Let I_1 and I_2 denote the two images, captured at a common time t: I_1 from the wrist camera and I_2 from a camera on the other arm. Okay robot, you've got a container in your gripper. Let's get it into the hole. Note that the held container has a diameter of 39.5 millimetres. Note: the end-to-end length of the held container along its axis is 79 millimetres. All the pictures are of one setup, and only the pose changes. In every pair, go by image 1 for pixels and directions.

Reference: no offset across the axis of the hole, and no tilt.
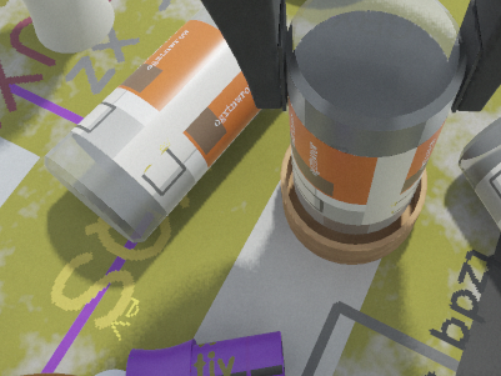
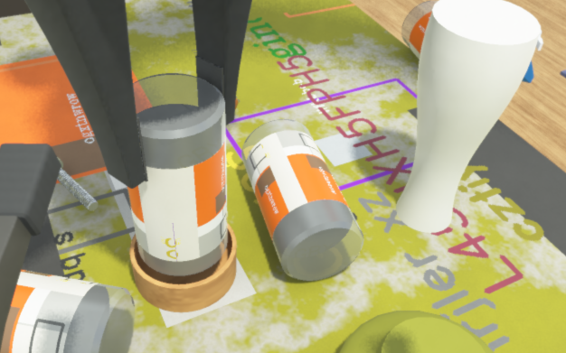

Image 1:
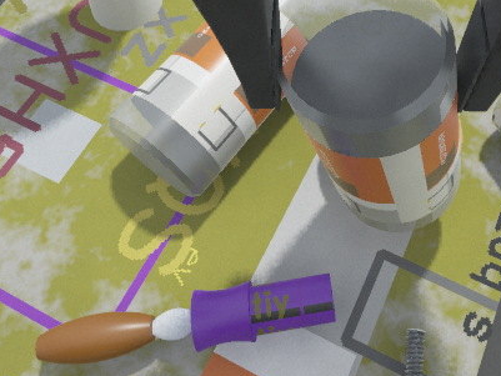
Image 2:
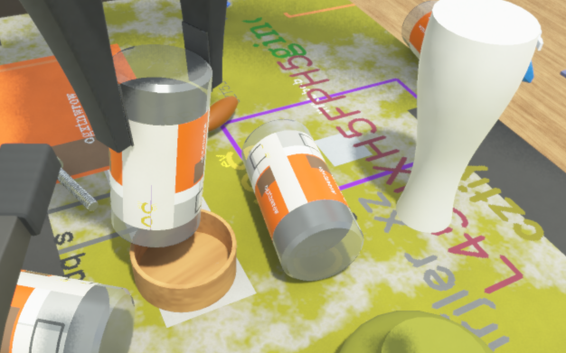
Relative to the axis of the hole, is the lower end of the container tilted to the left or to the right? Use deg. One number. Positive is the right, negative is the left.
9

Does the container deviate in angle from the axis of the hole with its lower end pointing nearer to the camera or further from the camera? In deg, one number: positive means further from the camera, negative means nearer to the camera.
2

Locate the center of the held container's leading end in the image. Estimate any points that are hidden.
(398,171)

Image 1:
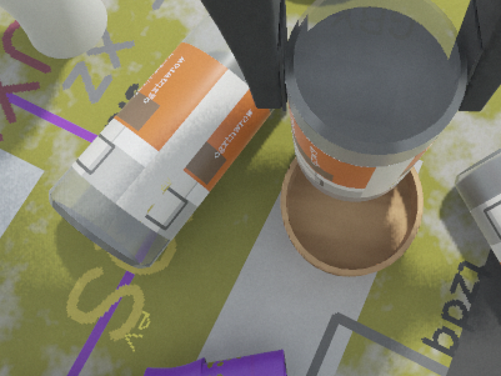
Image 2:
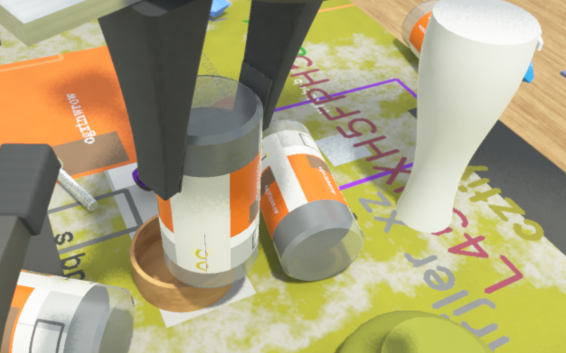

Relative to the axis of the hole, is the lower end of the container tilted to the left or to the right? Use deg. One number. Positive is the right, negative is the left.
0

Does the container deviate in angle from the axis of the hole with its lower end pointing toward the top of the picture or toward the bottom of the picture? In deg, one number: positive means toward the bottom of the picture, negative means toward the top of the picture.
0

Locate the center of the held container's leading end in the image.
(354,141)
